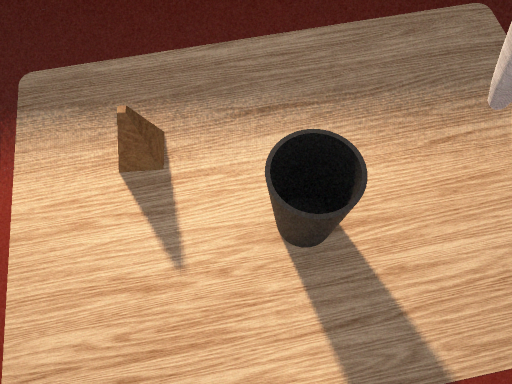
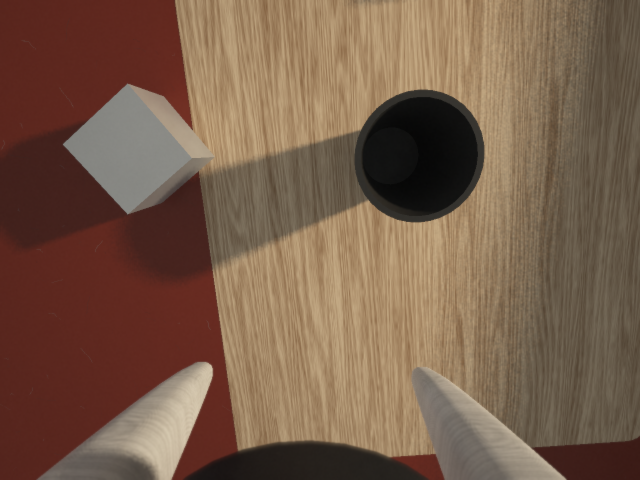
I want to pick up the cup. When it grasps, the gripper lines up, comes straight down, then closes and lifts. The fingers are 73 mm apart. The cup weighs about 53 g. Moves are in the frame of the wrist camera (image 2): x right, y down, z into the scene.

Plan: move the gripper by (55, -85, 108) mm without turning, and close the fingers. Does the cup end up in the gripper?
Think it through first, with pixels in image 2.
Open fingertips: (344, 182) and (458, 185)
Their height above the table: 42 mm
Way in: clear.
The fingers overlap it by 45 mm from their tips.
Width at the pads: 62 mm
Once gripped, the pads press on it about 20° from head-on.
Weight: about 53 g
Center of mass: (401, 157), 17 mm horizontally from the middle of where it's gripped
The pads can hold that.
Answer: Yes

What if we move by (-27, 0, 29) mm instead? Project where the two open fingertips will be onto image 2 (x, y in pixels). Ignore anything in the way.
(169, 349) and (335, 353)

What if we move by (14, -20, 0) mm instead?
(249, 315) and (448, 320)

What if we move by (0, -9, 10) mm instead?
(219, 340) and (405, 344)

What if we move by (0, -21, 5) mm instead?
(215, 310) and (408, 315)

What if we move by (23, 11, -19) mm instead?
(269, 426) and (498, 431)

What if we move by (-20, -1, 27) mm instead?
(183, 347) and (351, 351)

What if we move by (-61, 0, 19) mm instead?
(75, 356) and (253, 360)
